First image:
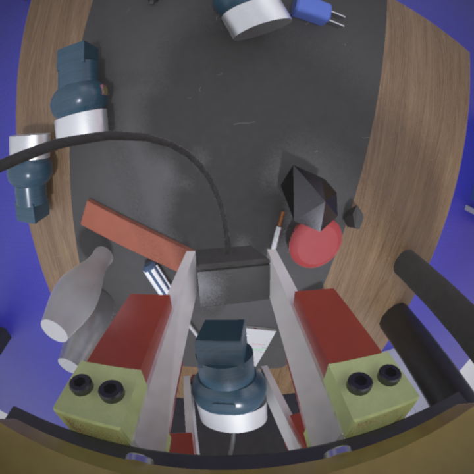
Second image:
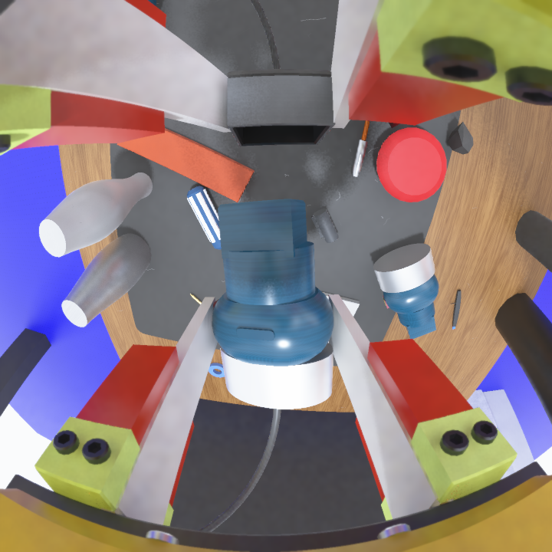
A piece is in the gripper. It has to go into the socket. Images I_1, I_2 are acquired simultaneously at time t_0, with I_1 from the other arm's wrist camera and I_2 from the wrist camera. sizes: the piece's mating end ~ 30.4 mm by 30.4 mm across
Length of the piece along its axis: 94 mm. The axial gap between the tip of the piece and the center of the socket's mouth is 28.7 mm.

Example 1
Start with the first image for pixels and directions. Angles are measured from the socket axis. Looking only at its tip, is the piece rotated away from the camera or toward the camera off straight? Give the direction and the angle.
Away from the camera, 2°

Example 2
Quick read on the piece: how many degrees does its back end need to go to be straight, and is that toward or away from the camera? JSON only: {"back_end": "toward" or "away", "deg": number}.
{"back_end": "away", "deg": 2}

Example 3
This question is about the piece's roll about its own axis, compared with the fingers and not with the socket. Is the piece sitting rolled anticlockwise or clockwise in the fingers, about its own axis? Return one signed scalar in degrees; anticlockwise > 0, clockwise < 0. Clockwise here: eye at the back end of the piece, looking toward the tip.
+17

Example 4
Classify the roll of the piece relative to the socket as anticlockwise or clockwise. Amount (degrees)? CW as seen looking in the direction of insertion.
anticlockwise, 17°

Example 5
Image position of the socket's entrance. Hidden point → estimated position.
(230, 290)

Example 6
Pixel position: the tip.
(221, 329)

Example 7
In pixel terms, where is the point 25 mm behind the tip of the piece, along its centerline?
(224, 358)

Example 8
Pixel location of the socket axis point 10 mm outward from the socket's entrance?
(231, 305)

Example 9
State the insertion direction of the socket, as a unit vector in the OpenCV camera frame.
[-0.04, -0.98, -0.17]

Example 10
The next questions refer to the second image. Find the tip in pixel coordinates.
(264, 201)

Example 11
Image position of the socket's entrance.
(280, 136)

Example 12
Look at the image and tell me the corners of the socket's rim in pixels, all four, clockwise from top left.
(234, 127), (327, 126), (313, 144), (243, 145)

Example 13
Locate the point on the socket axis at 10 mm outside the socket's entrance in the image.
(280, 158)

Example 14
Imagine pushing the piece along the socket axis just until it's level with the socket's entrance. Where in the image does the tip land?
(262, 138)

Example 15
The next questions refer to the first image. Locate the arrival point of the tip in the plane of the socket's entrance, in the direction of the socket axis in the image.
(218, 290)
